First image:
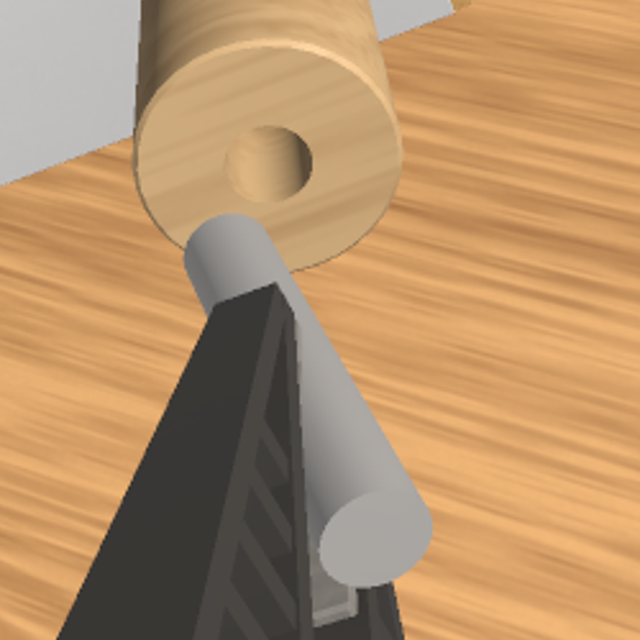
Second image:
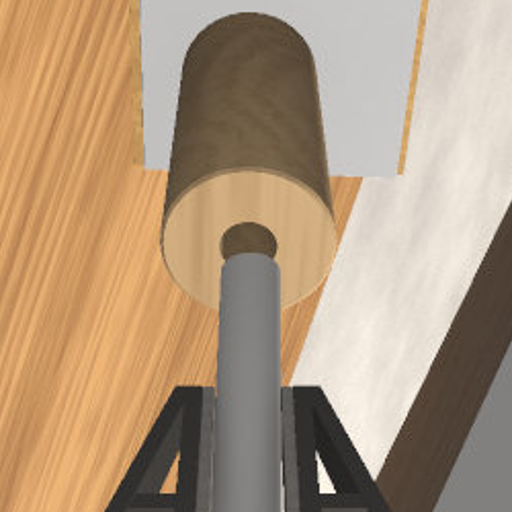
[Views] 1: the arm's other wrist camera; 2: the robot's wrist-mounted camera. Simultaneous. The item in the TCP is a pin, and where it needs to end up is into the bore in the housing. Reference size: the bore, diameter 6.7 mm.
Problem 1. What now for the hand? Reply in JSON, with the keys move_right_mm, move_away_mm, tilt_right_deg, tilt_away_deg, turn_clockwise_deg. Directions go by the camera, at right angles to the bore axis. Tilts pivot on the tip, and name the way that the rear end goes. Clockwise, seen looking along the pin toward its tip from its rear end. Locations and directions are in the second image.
{"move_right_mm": -0.3, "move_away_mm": 3.5, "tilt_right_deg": 1, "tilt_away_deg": -14, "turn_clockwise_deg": 0}
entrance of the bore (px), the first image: (268, 164)
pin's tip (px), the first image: (227, 253)
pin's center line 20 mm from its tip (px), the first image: (307, 407)
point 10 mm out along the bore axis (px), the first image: (274, 236)
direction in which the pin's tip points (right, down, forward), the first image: [-0.27, -0.44, 0.85]
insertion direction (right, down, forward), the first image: [-0.06, -0.53, 0.84]
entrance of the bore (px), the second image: (248, 246)
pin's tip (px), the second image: (250, 272)
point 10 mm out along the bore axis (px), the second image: (248, 298)
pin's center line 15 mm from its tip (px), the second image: (248, 390)
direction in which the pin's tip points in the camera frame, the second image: [0.02, -0.77, 0.64]
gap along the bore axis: 10 mm
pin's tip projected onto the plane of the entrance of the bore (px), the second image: (250, 220)
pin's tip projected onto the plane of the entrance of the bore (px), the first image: (224, 179)
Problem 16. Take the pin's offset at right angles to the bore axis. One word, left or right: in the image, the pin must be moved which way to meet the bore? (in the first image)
right
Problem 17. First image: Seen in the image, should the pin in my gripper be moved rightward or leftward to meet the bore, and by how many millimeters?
Rightward, 3 mm
